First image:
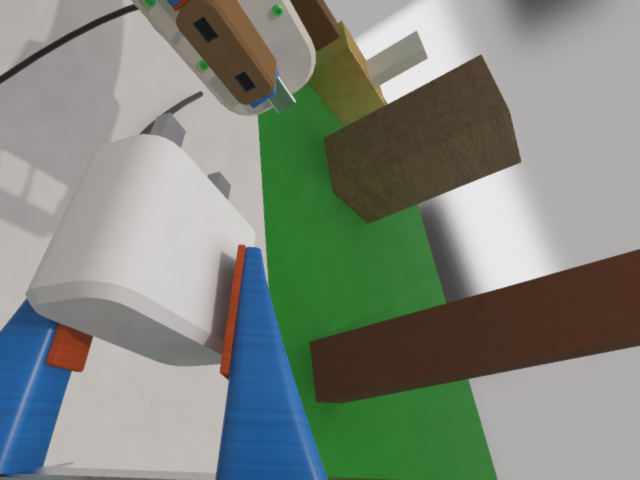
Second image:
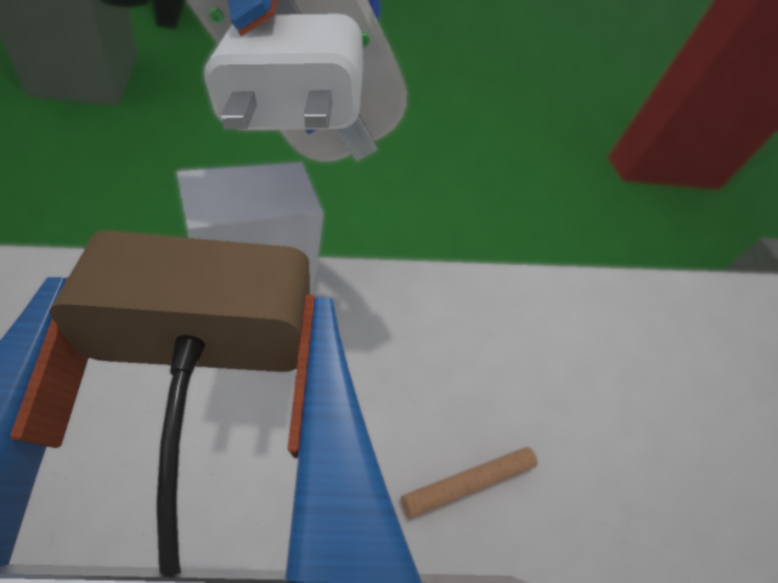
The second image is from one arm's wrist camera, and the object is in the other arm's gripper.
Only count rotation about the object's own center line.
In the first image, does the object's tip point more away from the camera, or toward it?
Away

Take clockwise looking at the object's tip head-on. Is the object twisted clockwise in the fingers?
Yes

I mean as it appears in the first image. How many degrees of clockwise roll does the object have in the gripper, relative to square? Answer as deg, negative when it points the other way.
-26

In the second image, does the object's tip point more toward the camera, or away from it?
Toward
